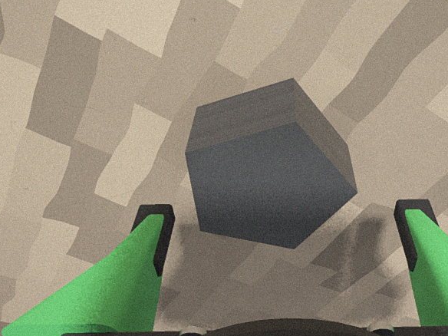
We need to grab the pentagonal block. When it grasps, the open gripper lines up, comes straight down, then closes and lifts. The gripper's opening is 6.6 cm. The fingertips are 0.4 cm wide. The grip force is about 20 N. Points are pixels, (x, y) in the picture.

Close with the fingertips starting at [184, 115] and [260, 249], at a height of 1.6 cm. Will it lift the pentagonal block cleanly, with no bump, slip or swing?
Yes
